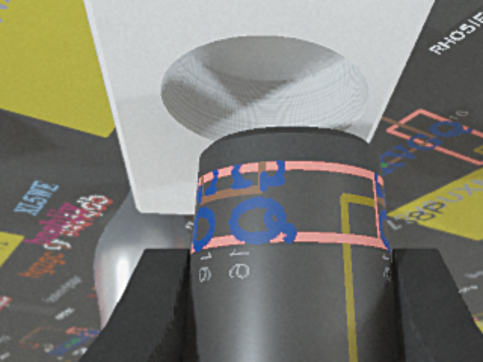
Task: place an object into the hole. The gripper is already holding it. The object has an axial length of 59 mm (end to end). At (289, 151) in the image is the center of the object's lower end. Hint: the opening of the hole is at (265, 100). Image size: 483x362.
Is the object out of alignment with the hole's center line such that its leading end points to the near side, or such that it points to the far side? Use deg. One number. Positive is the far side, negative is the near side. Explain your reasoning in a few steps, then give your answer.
If it were straight, the object would be seen about 63° from end-on
It's seen about 74° from end-on
Its tail end leans 74 - 63 = 11° to the far side, so its leading end points to the near side
Answer: -11

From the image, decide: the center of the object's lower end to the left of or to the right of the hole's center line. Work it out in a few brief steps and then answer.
Leading end at (289, 151), hole at (265, 100)
Gap along the axis ≈ 6.0 mm
Pushed straight in, it lands at (290, 127)
Its miss has a component of 25.1 px right
Scale that way ≈ 4.58 px/mm
Offset = 25.1 / 4.58 = 5.5 mm
Answer: Right

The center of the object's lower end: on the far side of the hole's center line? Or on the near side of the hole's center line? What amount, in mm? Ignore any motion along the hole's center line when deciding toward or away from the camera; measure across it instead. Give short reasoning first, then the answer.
Leading end at (289, 151), hole at (265, 100)
Gap along the axis ≈ 6.0 mm
Pushed straight in, it lands at (290, 127)
Its miss has a component of 26.6 px to the far side
Scale that way ≈ 2.39 px/mm
Offset = 26.6 / 2.39 = 11.1 mm
Answer: 11.1 mm to the far side
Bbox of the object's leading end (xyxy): [210, 125, 369, 172]
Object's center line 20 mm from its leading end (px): (290, 252)
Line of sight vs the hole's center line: 58°
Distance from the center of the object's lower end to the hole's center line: 12.4 mm
